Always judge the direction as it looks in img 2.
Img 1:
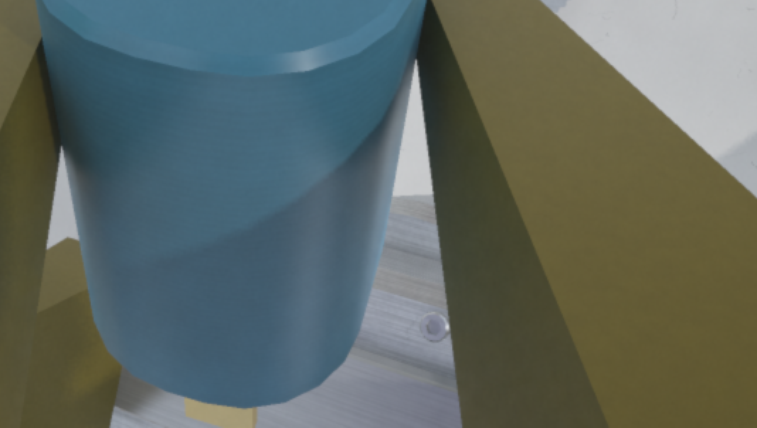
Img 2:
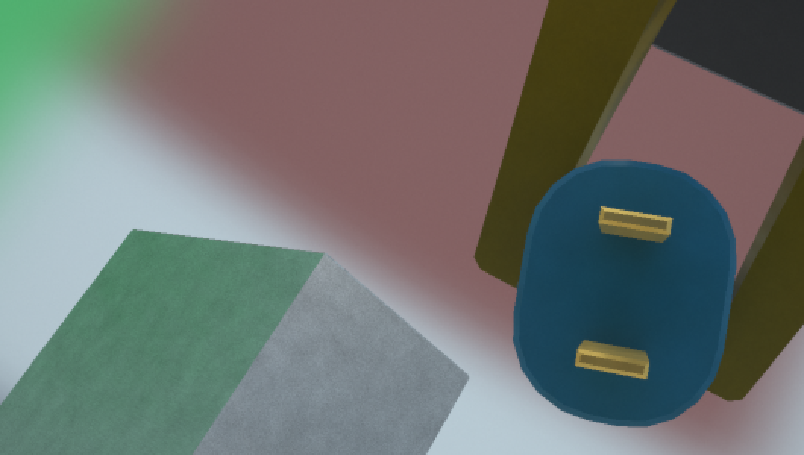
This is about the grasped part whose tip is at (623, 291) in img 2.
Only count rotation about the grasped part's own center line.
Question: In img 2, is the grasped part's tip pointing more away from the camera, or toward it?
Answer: Toward
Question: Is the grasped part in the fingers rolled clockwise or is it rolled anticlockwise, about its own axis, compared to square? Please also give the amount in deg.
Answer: Anticlockwise, 18 deg
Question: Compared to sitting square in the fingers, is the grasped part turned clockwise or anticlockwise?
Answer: Anticlockwise
